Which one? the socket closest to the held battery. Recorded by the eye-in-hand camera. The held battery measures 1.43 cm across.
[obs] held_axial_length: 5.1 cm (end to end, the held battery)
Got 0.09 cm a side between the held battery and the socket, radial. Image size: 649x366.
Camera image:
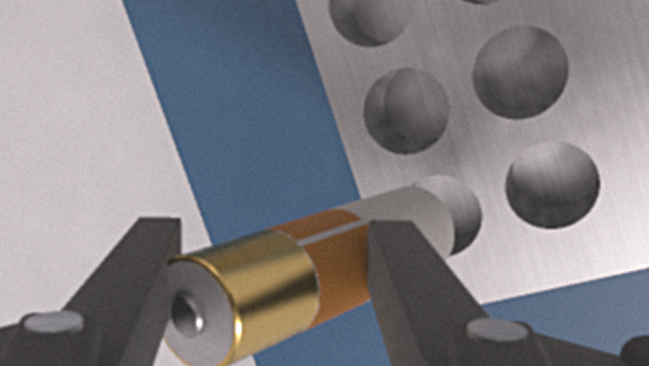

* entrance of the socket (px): (438, 217)
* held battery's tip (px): (414, 230)
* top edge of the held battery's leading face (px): (417, 186)
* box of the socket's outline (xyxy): [396, 175, 481, 257]
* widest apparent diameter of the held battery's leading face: 90 px
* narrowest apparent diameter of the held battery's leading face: 77 px
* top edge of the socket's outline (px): (442, 175)
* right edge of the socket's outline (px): (482, 221)
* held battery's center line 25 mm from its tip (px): (320, 266)
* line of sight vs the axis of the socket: 16.1 degrees
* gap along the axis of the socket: 29 mm
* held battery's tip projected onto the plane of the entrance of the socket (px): (443, 192)
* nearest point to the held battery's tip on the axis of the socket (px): (409, 259)

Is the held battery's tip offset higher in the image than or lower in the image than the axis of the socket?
higher

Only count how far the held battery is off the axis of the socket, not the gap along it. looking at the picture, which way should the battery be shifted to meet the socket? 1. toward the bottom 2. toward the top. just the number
1

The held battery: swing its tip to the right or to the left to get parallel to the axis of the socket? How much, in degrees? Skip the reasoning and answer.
left, 20.0 degrees

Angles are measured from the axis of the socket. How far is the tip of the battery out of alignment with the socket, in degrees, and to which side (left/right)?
20.0 degrees, right
